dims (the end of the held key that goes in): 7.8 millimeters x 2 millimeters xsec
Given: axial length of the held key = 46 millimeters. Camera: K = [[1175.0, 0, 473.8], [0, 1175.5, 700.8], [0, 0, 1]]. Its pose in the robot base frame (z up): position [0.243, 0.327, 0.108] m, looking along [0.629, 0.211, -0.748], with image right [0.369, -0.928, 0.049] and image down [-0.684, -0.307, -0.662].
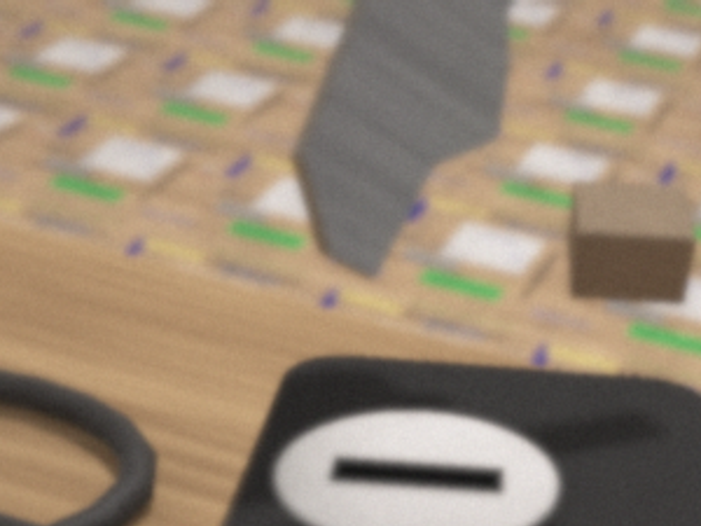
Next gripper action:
Tilt the held key's tail end 24 deg left and 26 deg toward the camera, pivoting on its tip. Roll it 23 deg clockwise, as seen from its tail end. Move the held key 3.4 mm right and 2.3 mm toward the camera. Then guide it straight in.
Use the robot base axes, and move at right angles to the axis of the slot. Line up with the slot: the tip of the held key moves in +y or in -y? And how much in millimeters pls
-y, 4.1 mm
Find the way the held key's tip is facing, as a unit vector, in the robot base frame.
[-0.65, 0.16, -0.74]
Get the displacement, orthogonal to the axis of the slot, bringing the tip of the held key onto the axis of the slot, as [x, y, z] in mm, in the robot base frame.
[-0.7, -4.1, 0.3]
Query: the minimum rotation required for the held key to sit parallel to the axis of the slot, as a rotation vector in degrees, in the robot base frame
[-12, -32, 3]
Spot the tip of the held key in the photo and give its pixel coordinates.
[346, 265]
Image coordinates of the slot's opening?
[417, 475]
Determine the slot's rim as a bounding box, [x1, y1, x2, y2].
[327, 456, 504, 495]
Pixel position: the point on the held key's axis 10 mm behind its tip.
[438, 48]
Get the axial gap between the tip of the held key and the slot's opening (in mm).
9.3 mm
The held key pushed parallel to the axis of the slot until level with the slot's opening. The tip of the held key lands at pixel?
[348, 451]
